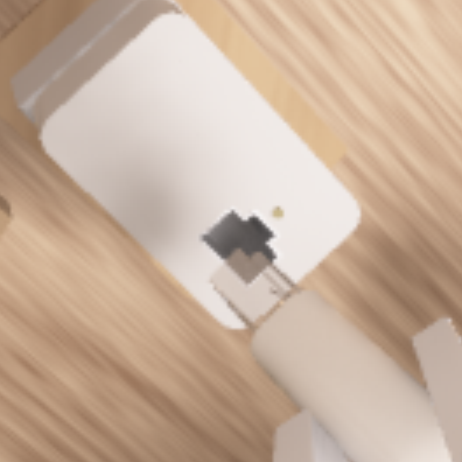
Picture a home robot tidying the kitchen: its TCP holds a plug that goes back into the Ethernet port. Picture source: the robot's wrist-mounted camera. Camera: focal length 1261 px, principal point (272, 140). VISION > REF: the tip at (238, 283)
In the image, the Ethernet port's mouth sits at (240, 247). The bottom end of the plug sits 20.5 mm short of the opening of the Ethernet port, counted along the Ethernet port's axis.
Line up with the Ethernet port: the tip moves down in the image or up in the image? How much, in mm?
2.2 mm down
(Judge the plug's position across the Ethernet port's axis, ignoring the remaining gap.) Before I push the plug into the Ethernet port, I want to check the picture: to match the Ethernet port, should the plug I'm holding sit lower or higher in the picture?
lower
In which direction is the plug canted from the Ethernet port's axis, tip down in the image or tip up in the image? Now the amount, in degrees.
12 degrees up
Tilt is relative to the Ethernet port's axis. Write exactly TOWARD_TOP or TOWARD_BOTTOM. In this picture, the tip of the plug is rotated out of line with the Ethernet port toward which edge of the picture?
TOWARD_TOP
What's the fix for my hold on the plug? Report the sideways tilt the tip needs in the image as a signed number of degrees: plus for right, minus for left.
20°
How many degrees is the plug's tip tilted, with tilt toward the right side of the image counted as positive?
-20°
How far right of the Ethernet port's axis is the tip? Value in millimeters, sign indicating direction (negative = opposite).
-5.1
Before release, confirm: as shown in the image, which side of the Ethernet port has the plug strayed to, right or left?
Left
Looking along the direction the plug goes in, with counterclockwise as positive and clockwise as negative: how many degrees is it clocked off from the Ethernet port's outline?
-6°
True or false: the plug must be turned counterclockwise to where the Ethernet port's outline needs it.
True
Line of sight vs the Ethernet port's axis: 24 degrees
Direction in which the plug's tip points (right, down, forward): [-0.56, -0.43, 0.71]
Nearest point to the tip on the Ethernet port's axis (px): (270, 293)
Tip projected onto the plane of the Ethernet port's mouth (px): (210, 237)
